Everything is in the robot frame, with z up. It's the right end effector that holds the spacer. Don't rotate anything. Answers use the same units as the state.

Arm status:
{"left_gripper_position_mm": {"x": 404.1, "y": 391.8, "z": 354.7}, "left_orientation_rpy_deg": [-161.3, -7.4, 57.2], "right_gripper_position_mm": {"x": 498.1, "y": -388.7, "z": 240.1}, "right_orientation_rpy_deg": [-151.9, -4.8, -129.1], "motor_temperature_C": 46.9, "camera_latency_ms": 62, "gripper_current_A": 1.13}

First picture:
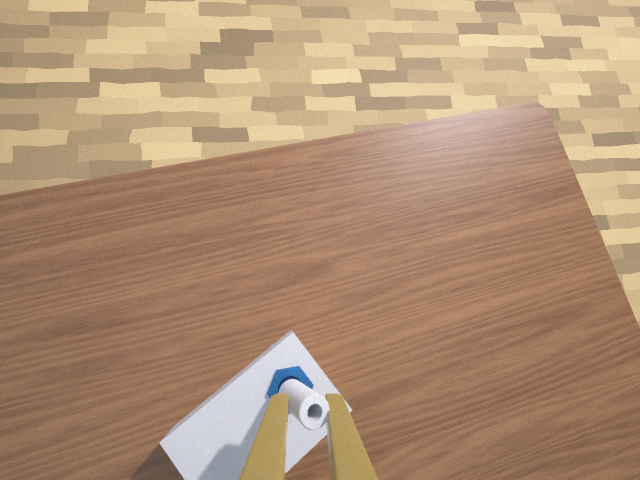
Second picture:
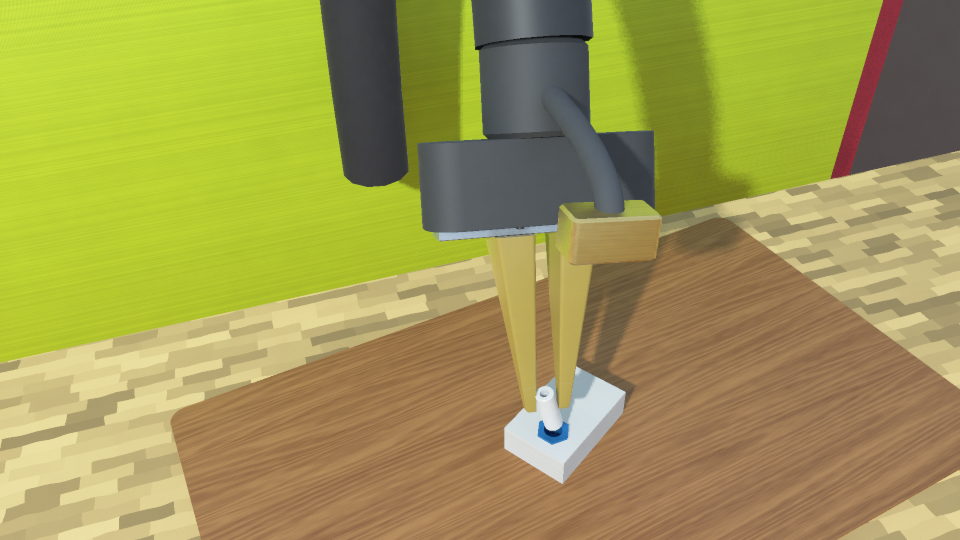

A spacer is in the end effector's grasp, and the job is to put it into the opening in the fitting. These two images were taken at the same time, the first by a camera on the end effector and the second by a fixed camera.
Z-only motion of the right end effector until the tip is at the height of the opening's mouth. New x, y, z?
{"x": 498.1, "y": -388.7, "z": 233.5}
